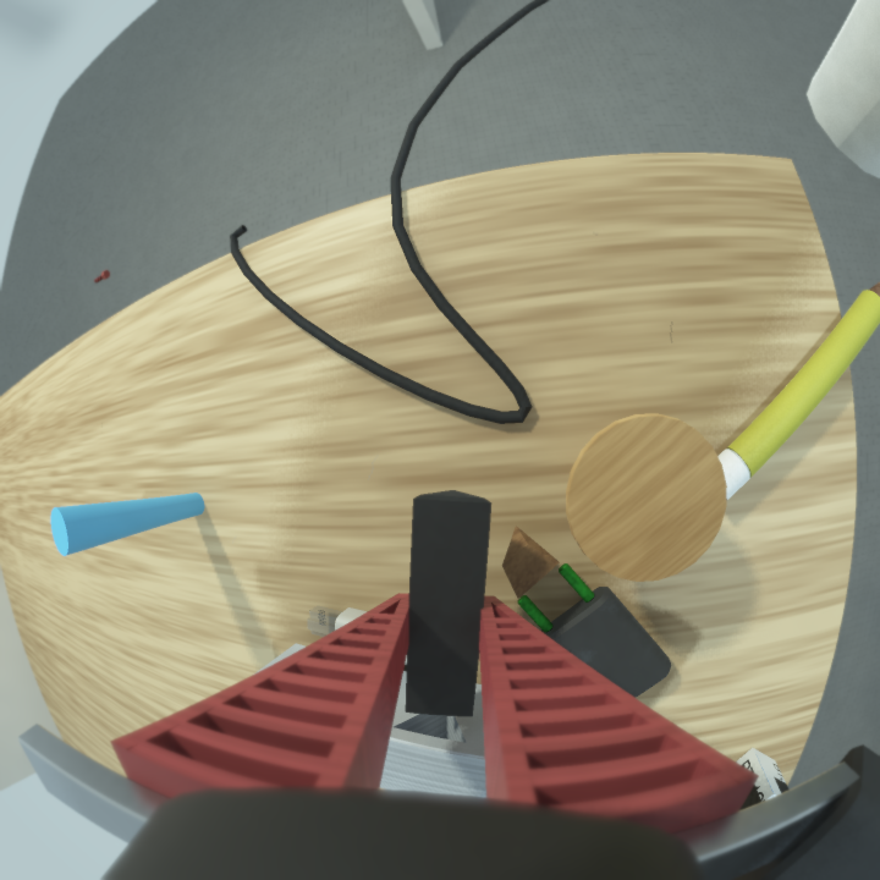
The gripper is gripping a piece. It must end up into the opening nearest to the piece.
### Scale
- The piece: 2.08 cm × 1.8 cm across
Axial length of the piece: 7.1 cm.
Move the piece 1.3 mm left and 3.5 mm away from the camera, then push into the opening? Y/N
No. Swing the piece's back end 2° towards the camera, pivoting on its tip. Roll it 14° clockwise, as seen from its back end. Then make that move, and push it straight in.

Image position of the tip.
(439, 706)

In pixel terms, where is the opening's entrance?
(435, 722)

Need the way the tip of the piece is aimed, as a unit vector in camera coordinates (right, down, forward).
[-0.05, 1.00, 0.00]

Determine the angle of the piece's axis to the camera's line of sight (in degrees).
53

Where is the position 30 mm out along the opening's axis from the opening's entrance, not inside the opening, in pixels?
(436, 652)

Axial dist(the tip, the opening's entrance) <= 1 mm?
No

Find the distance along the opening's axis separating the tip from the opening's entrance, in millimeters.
10.3

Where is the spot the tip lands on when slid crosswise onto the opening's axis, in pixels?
(435, 700)

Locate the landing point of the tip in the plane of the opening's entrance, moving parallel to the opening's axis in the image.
(439, 729)
